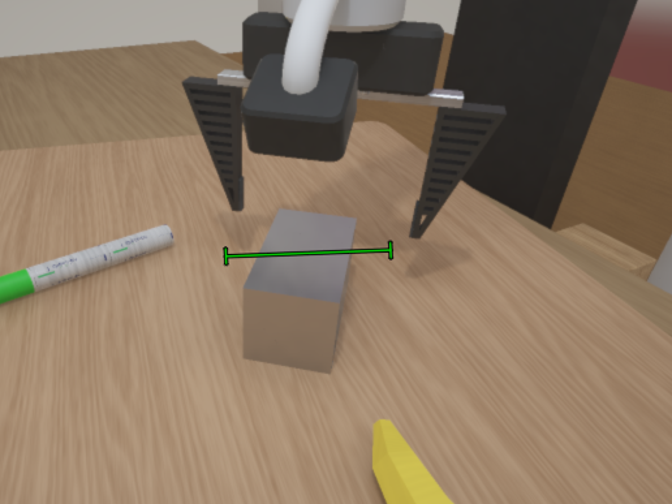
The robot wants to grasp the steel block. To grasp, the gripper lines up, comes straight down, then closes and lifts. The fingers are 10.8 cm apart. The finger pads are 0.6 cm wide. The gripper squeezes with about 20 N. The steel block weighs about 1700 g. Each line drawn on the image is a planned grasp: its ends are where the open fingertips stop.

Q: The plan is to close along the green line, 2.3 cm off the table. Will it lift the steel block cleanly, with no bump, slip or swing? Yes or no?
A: No
